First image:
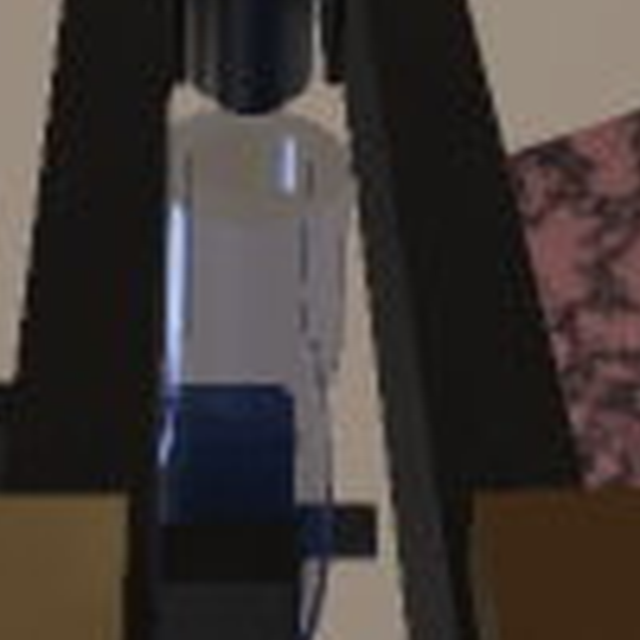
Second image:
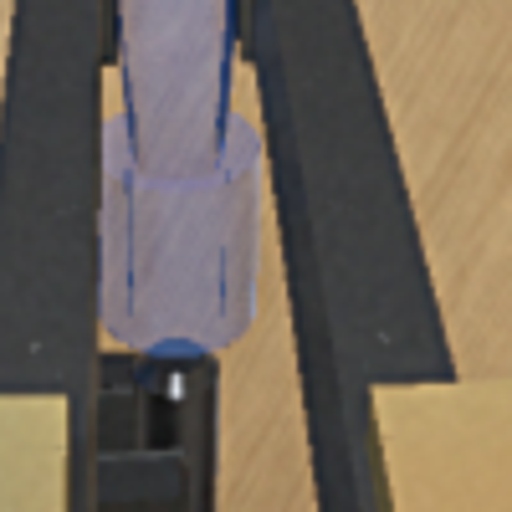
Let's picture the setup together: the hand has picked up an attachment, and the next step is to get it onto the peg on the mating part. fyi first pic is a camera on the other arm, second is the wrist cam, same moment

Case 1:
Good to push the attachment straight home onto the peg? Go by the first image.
Yes. It's lined up and straight, so push it straight on.
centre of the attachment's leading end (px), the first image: [248, 161]
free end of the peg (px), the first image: [250, 92]
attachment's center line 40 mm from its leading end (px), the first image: [242, 464]
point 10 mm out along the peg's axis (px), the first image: [249, 179]
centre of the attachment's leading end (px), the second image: [177, 307]
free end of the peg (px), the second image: [176, 355]
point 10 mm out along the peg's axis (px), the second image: [176, 294]
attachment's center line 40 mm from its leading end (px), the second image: [175, 26]
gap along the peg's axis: 7.9 mm
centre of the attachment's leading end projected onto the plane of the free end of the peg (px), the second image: [177, 356]
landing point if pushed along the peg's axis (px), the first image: [249, 92]
